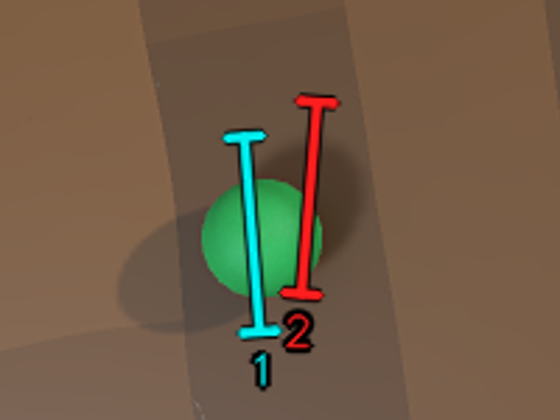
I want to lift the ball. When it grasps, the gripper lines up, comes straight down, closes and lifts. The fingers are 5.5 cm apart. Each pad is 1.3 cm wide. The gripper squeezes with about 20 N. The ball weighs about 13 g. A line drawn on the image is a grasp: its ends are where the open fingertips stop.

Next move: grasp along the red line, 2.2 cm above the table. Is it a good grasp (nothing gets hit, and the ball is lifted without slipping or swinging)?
No
